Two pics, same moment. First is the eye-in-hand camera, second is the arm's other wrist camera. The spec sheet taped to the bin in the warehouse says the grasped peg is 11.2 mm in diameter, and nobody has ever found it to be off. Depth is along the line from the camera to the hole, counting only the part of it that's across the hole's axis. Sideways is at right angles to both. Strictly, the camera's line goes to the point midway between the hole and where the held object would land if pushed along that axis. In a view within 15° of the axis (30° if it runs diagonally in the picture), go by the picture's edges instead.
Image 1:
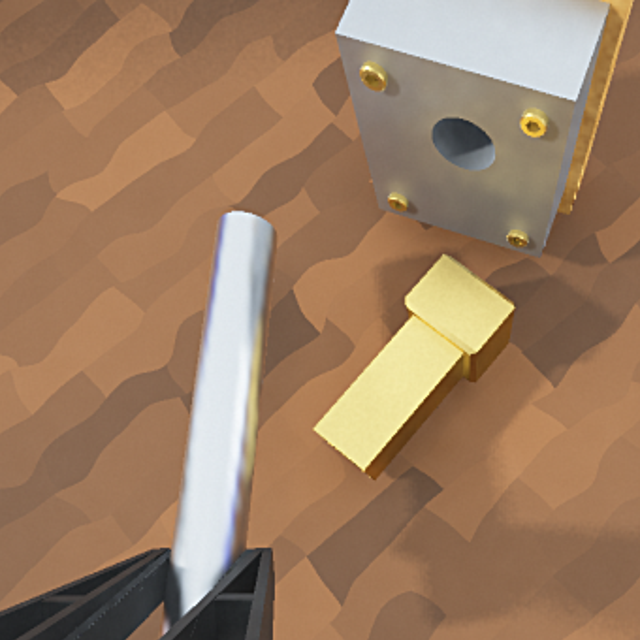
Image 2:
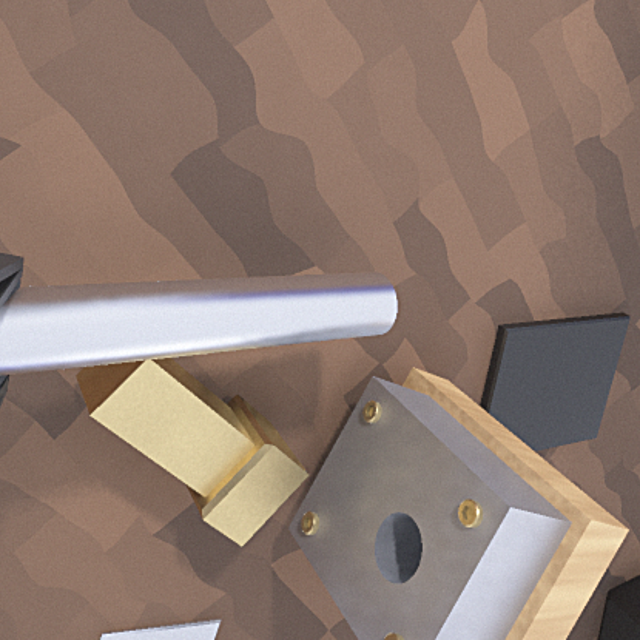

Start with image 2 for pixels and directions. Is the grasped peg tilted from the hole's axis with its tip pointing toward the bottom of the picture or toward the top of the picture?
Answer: Up
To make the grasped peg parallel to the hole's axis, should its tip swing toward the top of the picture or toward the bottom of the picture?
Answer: Down
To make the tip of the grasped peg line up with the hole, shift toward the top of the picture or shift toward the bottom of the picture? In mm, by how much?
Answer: 39.6 mm down
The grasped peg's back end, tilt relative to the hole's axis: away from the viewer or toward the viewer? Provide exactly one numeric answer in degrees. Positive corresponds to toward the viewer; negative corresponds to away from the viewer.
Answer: -1
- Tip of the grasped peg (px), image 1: [247, 232]
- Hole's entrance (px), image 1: [463, 145]
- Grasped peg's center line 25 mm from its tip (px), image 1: [233, 346]
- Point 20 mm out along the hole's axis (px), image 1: [424, 244]
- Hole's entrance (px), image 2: [397, 547]
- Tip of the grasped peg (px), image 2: [376, 303]
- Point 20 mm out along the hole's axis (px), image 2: [315, 532]
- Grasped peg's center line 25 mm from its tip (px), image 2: [257, 312]
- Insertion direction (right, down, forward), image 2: [0.75, 0.38, 0.53]
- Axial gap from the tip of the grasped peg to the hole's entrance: 21.3 mm
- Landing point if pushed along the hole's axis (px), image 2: [452, 335]
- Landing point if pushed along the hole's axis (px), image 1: [289, 141]
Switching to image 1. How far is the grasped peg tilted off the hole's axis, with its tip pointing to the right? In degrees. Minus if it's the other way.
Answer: -15
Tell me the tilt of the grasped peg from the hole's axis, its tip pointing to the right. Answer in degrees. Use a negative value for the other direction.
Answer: -15
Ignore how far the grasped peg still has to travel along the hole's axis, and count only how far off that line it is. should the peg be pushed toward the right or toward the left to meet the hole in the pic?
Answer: toward the right
